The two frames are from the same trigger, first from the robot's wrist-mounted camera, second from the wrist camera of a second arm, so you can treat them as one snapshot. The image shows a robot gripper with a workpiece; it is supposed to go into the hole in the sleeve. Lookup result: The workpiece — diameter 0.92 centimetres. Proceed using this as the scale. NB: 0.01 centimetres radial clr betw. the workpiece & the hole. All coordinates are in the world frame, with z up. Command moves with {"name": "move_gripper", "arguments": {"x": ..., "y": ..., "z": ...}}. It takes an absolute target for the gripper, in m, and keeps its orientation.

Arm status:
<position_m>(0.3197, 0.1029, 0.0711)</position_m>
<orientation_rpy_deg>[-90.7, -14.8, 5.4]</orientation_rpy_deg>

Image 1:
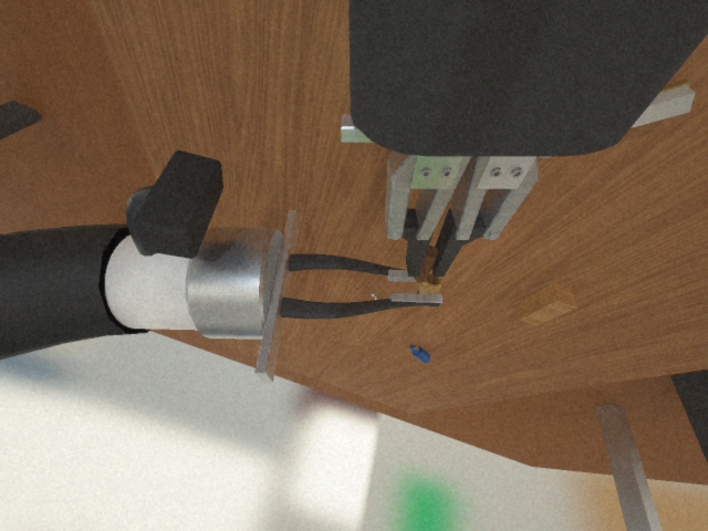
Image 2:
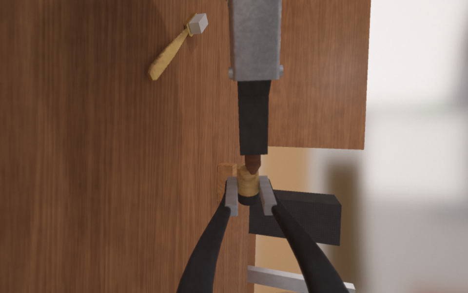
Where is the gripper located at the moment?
(0.3197, 0.1029, 0.0711)
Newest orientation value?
[-90.7, -14.8, 5.4]
